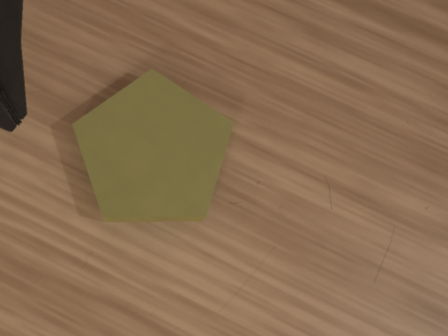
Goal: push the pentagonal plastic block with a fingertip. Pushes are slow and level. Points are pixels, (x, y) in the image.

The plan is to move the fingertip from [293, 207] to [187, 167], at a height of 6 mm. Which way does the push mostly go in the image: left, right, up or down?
left

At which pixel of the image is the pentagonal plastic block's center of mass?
[153, 152]

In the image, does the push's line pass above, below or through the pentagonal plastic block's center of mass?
Through it

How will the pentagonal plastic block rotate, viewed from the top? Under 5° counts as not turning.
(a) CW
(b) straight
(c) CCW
b
